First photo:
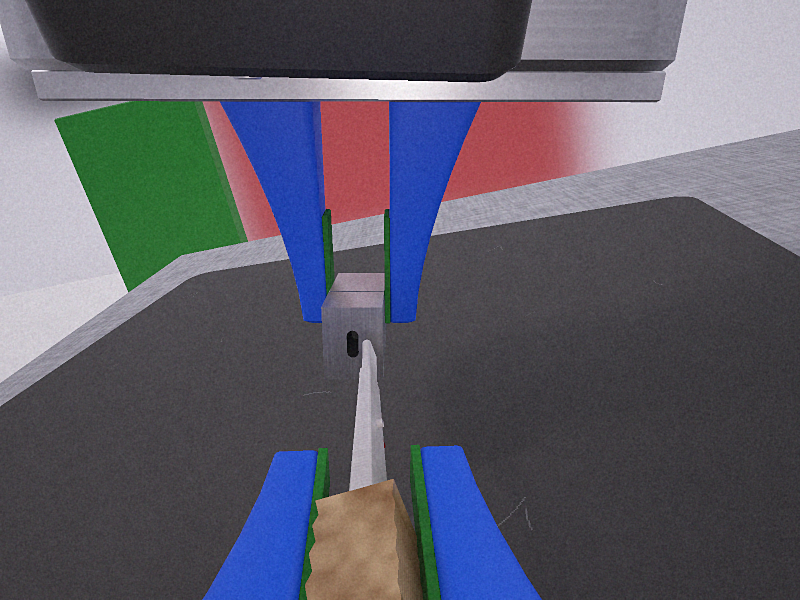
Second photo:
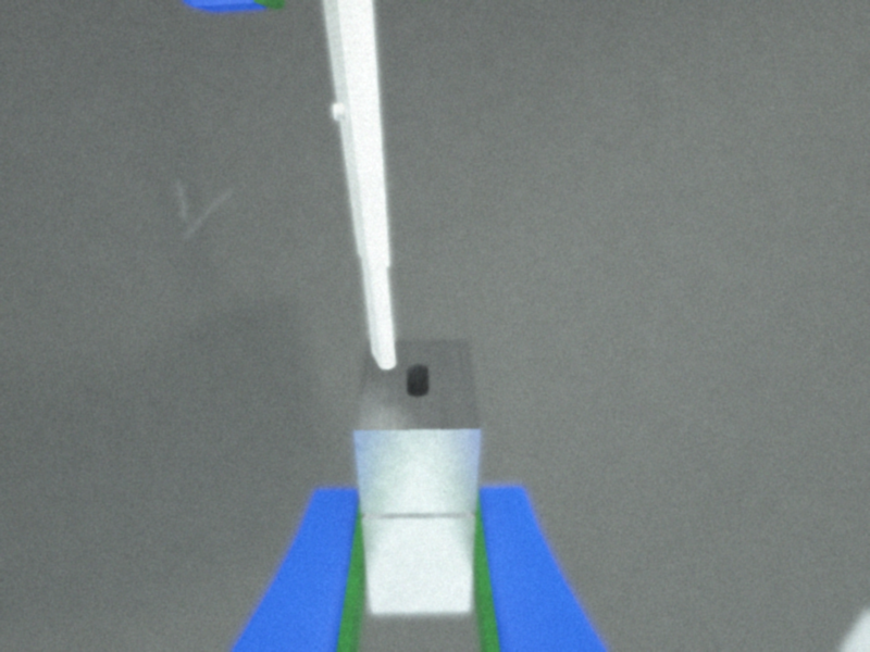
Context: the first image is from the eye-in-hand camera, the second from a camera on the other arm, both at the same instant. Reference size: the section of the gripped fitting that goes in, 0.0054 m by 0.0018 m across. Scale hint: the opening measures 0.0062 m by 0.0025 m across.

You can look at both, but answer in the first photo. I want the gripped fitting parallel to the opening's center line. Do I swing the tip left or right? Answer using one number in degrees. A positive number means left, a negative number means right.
-5

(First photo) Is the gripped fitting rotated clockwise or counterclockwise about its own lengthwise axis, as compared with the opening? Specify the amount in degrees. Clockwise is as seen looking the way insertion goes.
Counterclockwise, 17°

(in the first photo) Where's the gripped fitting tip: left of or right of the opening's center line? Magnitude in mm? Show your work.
Tip at [369, 350], opening at [352, 344]
Gap along the axis ≈ 2.9 mm
Pushed straight in, it lands at [370, 345]
Its miss has a component of 17.4 px right
Scale that way ≈ 4.64 px/mm
Offset = 17.4 / 4.64 = 3.8 mm
Answer: Right, 3.8 mm

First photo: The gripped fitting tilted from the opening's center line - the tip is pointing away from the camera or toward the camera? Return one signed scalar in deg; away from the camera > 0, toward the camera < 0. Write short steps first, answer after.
If it were straight, the gripped fitting would be seen about 22° from end-on
It's seen about 29° from end-on
Its tail end leans 29 - 22 = 7° away from the camera, so its tip points toward the camera
Answer: -7

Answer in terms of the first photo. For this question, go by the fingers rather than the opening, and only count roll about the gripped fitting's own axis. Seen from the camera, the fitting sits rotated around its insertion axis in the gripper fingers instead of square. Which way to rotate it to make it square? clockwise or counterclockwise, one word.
clockwise

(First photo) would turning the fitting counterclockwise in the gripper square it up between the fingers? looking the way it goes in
no

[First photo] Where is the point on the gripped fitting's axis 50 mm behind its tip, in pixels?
[370, 549]

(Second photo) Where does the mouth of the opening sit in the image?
[417, 379]

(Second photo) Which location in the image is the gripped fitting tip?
[383, 358]

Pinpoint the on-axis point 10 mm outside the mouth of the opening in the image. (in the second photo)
[416, 303]

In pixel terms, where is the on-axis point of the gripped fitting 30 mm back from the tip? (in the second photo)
[352, 60]

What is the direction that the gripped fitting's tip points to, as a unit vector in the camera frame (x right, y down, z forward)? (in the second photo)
[0.05, 0.91, 0.42]

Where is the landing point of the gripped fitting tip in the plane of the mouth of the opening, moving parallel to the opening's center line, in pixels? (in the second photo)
[384, 378]
